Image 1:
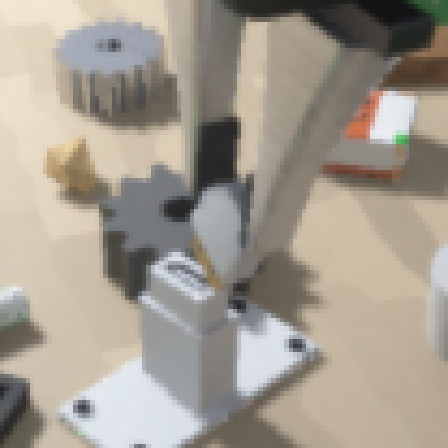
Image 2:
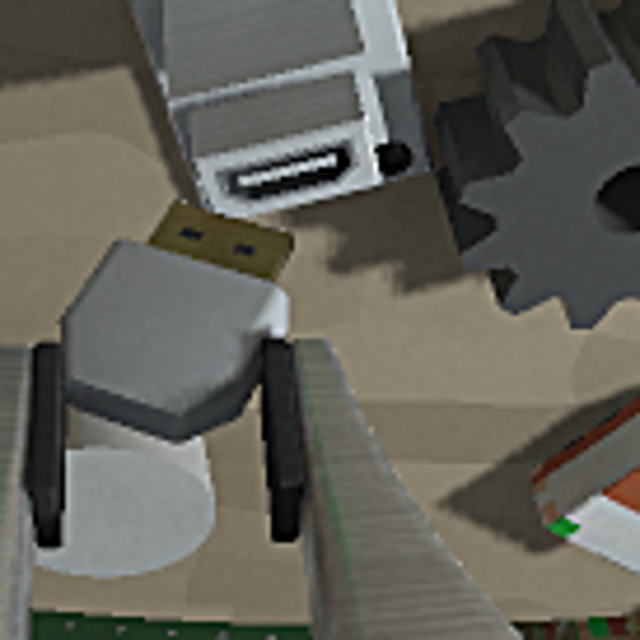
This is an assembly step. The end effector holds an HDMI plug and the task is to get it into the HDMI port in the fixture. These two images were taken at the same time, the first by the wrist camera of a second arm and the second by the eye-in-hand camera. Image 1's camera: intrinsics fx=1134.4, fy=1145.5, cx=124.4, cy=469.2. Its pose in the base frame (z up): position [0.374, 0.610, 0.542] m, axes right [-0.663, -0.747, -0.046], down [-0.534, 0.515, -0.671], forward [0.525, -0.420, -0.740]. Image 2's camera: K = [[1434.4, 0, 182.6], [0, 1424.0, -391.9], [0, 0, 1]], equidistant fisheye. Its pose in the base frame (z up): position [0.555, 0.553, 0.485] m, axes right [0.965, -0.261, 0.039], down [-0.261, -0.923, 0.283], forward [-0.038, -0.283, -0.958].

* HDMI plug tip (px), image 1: (209, 266)
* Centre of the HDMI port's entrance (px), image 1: (188, 275)
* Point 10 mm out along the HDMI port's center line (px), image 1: (188, 243)
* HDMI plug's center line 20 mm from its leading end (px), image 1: (235, 223)
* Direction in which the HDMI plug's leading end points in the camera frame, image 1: [-0.25, 0.34, 0.91]
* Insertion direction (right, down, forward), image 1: [0.05, 0.67, 0.74]
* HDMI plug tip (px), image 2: (234, 229)
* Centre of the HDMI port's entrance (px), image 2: (289, 175)
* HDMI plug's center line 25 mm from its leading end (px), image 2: (134, 393)
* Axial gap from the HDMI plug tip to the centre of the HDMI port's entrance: 6.6 mm
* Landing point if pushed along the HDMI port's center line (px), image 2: (230, 192)
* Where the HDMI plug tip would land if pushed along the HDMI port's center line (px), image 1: (208, 287)
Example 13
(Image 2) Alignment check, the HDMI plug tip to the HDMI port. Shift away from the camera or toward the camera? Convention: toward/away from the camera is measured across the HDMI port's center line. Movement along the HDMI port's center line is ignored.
Toward
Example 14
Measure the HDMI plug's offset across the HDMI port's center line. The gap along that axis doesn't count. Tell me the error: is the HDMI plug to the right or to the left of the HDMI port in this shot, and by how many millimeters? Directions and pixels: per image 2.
To the left, 6.8 millimeters
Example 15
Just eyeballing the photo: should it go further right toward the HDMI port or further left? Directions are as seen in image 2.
It should go further right.
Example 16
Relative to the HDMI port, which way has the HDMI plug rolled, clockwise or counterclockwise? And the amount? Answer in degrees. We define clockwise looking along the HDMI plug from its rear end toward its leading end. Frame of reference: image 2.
Clockwise, 15°
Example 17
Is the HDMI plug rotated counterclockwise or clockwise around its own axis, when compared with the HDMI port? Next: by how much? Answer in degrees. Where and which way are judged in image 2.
Clockwise, 15°
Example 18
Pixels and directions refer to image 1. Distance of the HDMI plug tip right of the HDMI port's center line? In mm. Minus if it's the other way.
+5.2
